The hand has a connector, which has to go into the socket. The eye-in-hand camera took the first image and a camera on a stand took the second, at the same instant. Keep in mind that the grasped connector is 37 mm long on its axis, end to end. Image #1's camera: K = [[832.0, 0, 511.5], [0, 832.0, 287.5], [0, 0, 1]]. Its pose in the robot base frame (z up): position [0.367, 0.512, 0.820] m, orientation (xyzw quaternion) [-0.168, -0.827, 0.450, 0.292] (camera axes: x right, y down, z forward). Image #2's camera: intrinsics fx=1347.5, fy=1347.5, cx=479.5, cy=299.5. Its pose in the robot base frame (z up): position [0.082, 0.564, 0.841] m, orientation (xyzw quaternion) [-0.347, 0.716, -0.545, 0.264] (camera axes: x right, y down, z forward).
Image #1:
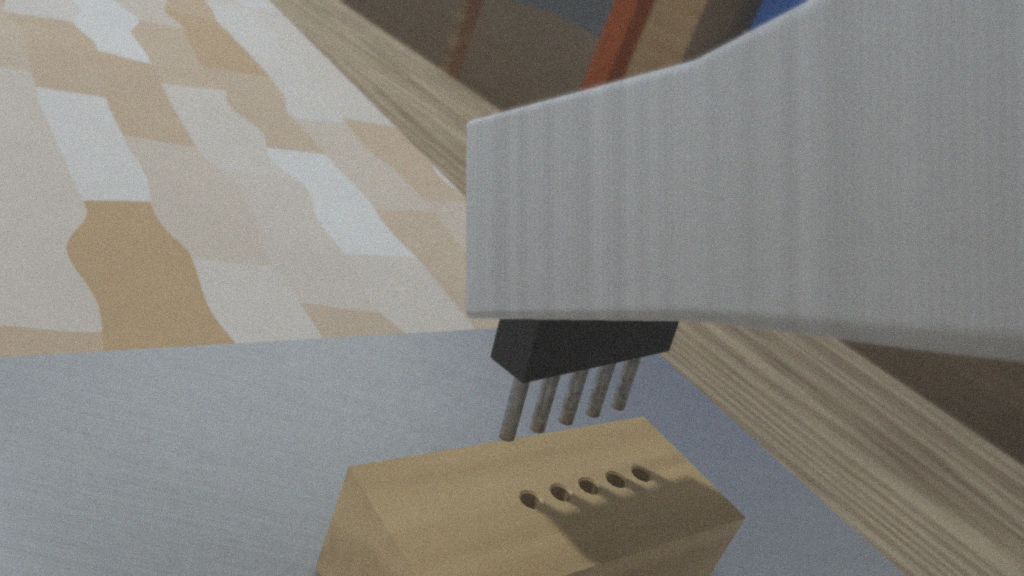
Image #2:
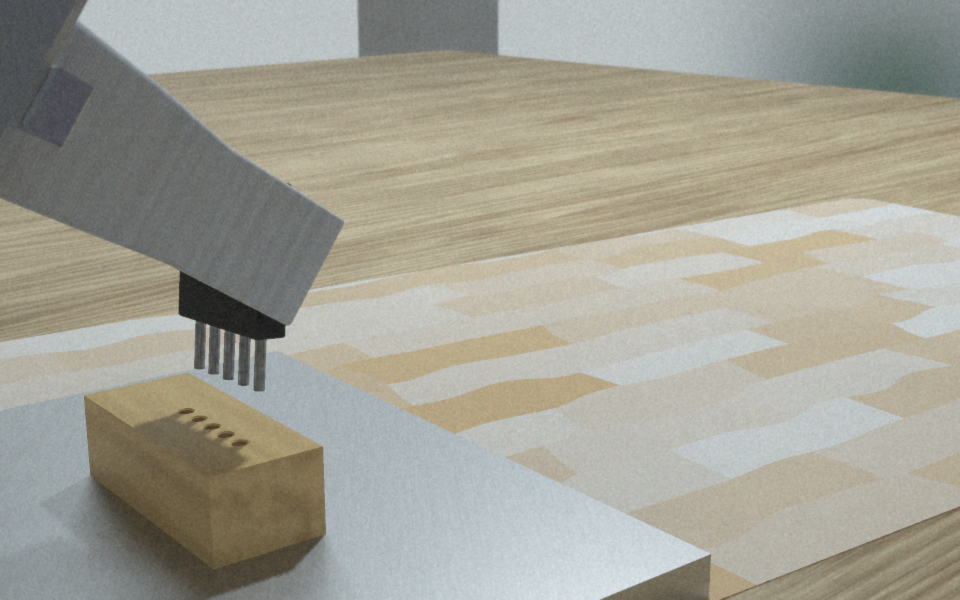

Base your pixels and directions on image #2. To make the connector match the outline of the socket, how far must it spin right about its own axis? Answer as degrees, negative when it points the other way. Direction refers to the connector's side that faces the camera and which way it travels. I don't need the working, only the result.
-4

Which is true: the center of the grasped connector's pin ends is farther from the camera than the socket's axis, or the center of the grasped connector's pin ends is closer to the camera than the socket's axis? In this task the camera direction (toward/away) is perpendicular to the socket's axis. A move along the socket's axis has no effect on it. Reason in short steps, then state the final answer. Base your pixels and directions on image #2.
Image #2: tip at (228, 379), socket at (211, 426)
Image #1: tip at (565, 421), socket at (589, 485)
Let g be the gap along the axis, d the offset away from image #2's camera, and s the offset to the right in image #2
s ≈ 3.4 mm
In image #2 it looks 8.4 mm out along the axis: 0.94 g + 0.35 d = 8.4
In image #1 it looks -6.5 mm across the axis (right is positive): -0.87 d - 0.49 s = -6.5
Solving: g = 6.9 mm, d = 5.6 mm
Answer: farther

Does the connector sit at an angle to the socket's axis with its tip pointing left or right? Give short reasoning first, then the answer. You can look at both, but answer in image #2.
Tip at (228, 379)
10 mm back along its center line: (230, 325)
If it were straight, that would be at (225, 326)
The difference has a component of 4.7 px right
At about 5.61 px/mm, that's 4.7 / 5.61 = 0.8 mm
Its rear end leans asin(0.8 / 10) = 5° that way, so its tip points left
Answer: left

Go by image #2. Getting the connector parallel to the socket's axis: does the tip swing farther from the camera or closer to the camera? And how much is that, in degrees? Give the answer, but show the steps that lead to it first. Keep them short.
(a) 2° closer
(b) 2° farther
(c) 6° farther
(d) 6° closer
Tip at (228, 379)
10 mm back along its center line: (230, 325)
If it were straight, that would be at (225, 326)
The difference has a component of 1.5 px farther from the camera
At about 1.54 px/mm, that's 1.5 / 1.54 = 1.0 mm
Its rear end leans asin(1.0 / 10) = 6° that way, so its tip points closer to the camera
Answer: c
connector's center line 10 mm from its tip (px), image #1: (585, 354)
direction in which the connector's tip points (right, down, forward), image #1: [-0.23, 0.90, 0.38]
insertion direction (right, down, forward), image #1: [-0.33, 0.84, 0.42]
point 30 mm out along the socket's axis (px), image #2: (202, 264)
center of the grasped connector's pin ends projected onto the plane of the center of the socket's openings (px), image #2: (230, 414)
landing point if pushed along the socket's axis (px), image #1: (546, 461)

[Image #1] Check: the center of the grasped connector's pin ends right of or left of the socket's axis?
left

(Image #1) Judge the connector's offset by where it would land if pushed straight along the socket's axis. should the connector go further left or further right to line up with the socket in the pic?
further right
